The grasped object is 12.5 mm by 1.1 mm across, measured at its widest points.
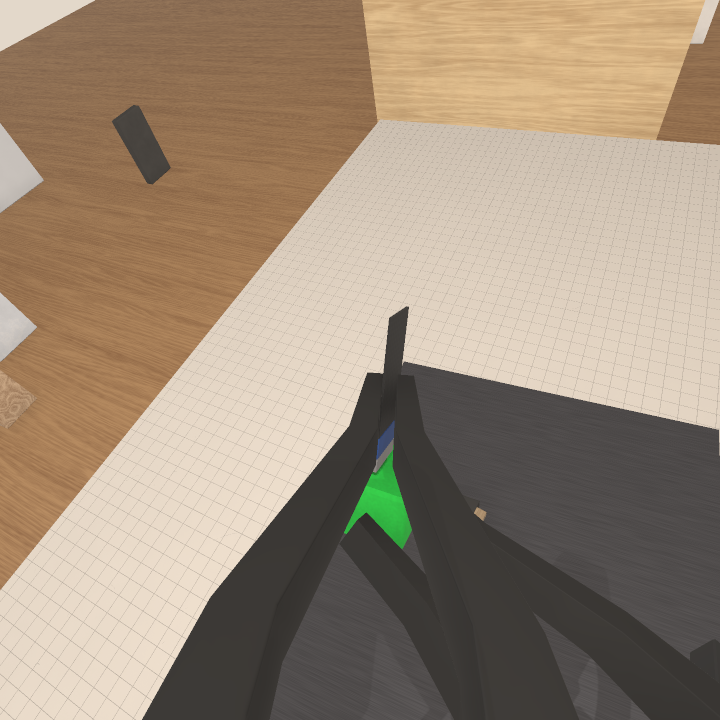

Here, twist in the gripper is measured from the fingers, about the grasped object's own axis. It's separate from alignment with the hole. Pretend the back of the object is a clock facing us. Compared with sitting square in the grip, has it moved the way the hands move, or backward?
It has moved the way the hands move, 19°.
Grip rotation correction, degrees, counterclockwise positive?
+19°
